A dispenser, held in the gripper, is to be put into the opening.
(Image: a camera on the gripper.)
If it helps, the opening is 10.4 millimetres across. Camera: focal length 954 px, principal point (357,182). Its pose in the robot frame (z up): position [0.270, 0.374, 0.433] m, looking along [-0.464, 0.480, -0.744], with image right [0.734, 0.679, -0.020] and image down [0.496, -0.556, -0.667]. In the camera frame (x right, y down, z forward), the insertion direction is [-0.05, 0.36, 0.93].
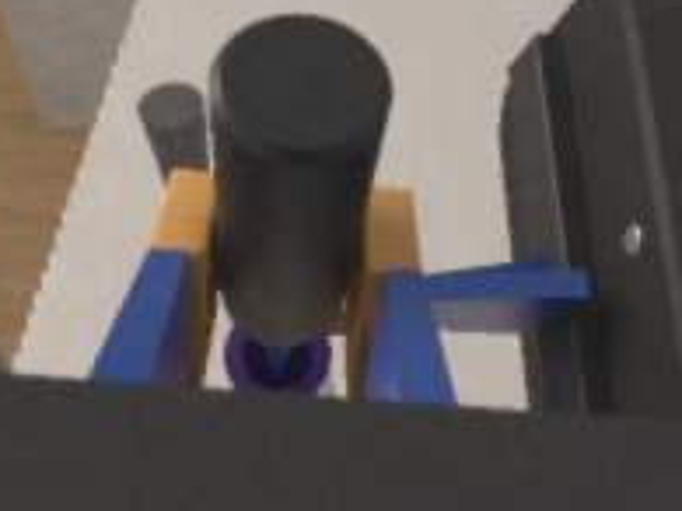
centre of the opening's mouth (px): (277,353)
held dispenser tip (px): (277,364)
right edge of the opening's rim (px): (313,353)
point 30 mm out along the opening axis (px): (270,303)
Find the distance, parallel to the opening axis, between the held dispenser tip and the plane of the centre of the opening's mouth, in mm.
Unclear from nearly end-on: roughly 0 to 11 mm. A look from the side would settle it.
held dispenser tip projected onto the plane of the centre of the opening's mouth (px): (277,365)
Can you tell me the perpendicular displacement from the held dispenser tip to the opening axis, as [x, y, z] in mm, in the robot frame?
[-1.1, 1.2, 0.6]
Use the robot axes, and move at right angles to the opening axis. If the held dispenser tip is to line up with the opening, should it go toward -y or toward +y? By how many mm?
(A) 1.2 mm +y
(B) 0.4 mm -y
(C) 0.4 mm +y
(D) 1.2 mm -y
A
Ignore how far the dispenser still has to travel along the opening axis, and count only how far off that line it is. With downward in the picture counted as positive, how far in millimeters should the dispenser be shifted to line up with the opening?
-1.7 mm
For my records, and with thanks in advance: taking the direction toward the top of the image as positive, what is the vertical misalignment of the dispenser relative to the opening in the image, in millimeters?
-1.7 mm
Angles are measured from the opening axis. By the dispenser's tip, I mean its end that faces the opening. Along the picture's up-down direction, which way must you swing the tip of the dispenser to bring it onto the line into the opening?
Upward
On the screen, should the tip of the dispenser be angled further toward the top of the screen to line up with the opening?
Yes
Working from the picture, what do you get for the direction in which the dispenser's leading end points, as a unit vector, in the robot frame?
[-0.24, 0.08, -0.97]
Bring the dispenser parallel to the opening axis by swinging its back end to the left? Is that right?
yes
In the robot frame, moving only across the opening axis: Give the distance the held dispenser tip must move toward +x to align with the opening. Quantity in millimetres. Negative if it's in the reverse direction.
-1.1
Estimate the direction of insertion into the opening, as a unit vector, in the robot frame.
[-0.29, 0.21, -0.93]
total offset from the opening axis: 1.7 mm
